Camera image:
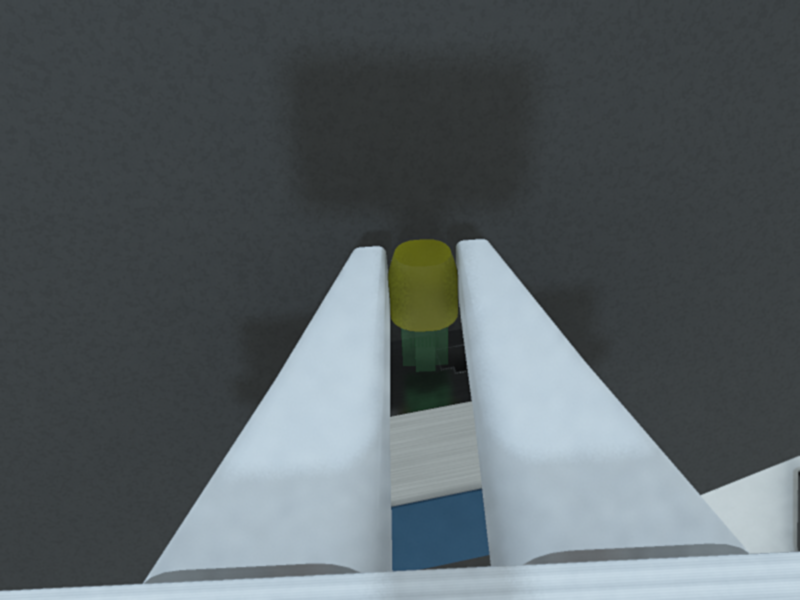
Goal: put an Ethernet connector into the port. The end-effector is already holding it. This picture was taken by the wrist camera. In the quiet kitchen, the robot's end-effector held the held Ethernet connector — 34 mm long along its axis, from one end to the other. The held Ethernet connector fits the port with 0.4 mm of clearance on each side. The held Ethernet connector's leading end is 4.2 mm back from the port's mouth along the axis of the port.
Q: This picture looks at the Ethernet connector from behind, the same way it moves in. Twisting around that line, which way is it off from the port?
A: Clockwise.

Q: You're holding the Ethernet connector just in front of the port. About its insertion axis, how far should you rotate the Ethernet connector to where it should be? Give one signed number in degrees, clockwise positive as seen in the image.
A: -10°

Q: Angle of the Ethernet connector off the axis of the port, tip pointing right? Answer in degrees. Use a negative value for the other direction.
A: -2

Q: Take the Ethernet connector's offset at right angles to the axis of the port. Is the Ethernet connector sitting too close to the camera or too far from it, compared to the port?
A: Too close

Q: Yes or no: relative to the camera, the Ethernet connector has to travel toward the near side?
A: No

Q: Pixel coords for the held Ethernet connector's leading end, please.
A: (425, 357)

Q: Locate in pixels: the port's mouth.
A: (460, 355)

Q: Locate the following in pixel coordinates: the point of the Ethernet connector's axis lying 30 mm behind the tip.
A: (422, 265)

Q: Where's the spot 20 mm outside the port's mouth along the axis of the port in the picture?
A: (459, 298)

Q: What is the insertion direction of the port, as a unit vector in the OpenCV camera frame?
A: [0.07, 0.78, 0.63]

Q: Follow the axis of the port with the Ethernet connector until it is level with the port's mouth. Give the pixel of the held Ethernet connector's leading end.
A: (425, 368)
